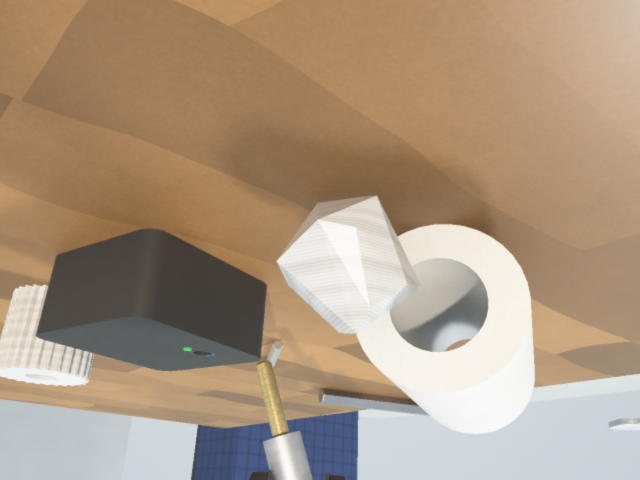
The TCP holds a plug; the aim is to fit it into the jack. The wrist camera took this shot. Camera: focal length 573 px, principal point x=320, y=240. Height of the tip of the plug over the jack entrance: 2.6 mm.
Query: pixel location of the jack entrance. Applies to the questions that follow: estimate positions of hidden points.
x=202, y=353
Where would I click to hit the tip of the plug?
x=262, y=361
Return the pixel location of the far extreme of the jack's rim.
x=202, y=355
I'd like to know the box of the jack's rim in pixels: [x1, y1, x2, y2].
[192, 350, 211, 355]
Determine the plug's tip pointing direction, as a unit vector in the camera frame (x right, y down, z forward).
[-0.28, -0.90, 0.33]
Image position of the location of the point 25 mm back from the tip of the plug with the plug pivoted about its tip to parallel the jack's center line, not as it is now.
x=253, y=471
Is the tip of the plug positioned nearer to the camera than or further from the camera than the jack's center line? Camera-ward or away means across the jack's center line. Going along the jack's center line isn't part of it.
Nearer
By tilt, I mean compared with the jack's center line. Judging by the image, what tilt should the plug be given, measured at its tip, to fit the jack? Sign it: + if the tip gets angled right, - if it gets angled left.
18.9°
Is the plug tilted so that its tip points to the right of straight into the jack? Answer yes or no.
no
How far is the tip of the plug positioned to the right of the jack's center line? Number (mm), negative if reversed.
15
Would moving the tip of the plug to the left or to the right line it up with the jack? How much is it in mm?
Left, 15 mm
